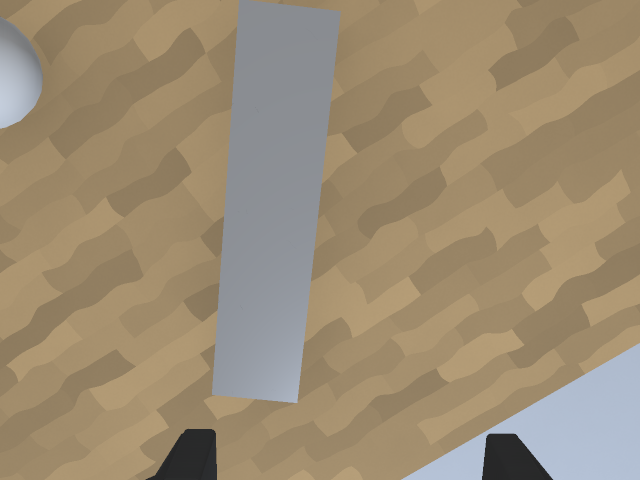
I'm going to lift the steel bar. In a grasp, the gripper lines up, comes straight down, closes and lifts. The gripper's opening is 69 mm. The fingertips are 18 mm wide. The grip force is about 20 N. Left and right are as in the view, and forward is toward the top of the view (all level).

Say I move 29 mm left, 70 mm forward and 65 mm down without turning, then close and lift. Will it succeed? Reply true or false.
true

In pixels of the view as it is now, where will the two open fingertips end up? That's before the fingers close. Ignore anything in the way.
(160, 167) and (358, 170)

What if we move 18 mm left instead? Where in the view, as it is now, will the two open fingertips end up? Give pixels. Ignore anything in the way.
(147, 464) and (413, 468)

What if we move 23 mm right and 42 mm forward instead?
(304, 311) and (589, 316)
